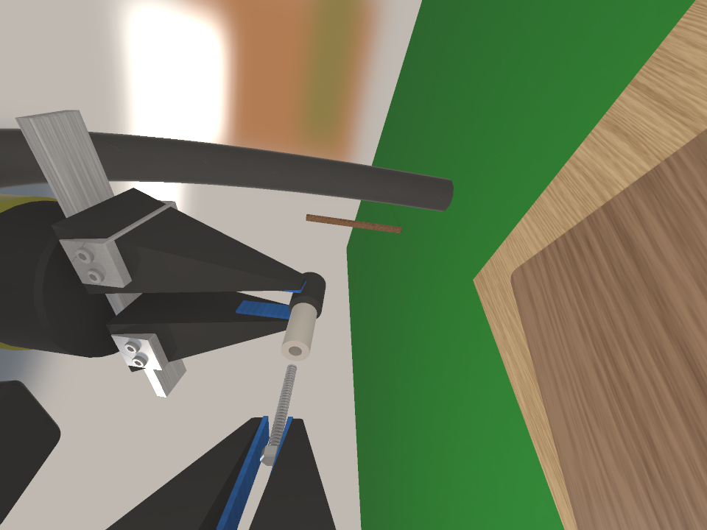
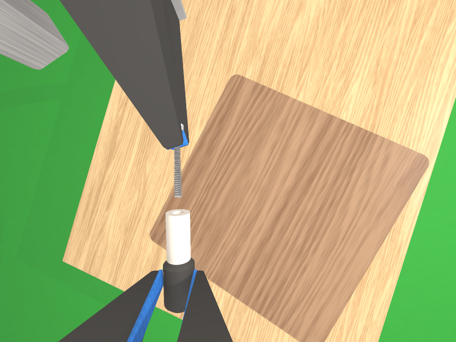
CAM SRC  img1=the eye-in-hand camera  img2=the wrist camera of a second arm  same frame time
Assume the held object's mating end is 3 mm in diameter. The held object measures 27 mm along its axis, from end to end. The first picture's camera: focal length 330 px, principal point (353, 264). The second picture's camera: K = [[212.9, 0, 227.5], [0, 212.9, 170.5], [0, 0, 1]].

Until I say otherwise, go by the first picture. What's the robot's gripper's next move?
It's lined up and straight, so push it straight in.
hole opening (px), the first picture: (295, 351)
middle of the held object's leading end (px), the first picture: (292, 367)
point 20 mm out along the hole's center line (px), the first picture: (281, 408)
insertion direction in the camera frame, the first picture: [0.03, -0.53, 0.85]
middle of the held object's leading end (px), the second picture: (178, 196)
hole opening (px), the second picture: (177, 212)
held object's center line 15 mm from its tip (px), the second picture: (177, 157)
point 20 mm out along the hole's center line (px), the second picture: (176, 160)
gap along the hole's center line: 6 mm
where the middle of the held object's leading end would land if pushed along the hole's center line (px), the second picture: (178, 212)
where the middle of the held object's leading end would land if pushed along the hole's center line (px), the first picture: (295, 351)
